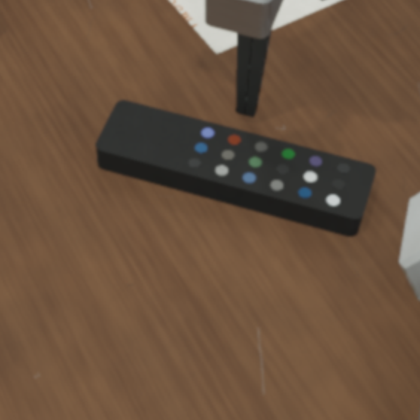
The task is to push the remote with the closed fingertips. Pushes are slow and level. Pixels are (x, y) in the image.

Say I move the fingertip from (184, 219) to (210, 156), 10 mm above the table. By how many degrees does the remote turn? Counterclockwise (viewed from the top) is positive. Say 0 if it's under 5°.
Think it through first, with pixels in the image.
In the image, it goes mostly up.
The center of mass is at (233, 166).
The push's line passes left of the center of mass.
Pushing up, left of the center of mass, turns it clockwise.
Answer: -15
